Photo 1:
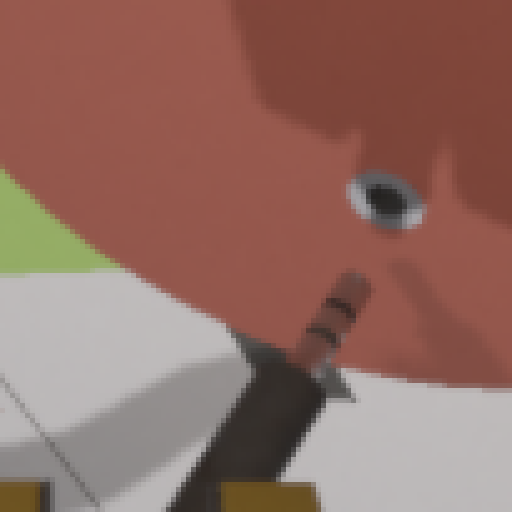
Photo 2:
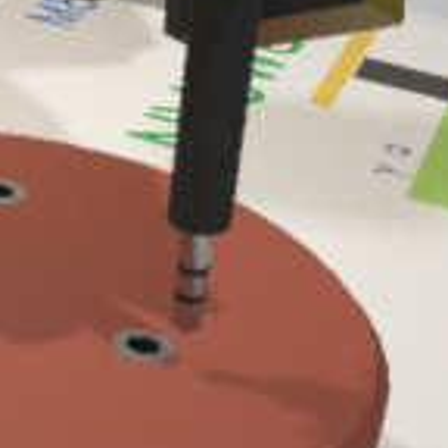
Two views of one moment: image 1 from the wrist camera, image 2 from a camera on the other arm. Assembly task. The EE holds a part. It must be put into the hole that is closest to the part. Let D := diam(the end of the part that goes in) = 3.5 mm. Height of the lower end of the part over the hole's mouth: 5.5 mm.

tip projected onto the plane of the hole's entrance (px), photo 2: (177, 369)
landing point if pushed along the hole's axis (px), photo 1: (379, 240)
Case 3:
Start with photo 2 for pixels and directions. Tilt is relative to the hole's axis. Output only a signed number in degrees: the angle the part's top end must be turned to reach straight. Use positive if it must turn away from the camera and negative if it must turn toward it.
4
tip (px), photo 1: (358, 281)
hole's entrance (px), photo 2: (143, 345)
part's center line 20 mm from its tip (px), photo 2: (205, 170)
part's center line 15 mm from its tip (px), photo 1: (286, 394)
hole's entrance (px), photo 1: (386, 200)
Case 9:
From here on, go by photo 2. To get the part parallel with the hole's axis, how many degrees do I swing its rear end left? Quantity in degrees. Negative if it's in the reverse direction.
-3
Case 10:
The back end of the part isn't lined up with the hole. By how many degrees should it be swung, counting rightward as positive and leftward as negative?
+3°
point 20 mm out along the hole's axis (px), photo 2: (171, 190)
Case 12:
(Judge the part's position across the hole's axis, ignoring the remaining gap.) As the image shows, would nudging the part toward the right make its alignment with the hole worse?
Yes
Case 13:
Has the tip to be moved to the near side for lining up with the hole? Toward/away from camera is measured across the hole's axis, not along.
no
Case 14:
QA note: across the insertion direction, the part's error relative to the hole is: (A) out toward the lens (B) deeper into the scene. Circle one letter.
A
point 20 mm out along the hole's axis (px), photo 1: (308, 357)
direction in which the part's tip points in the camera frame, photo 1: [0.48, -0.72, 0.50]
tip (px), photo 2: (185, 327)
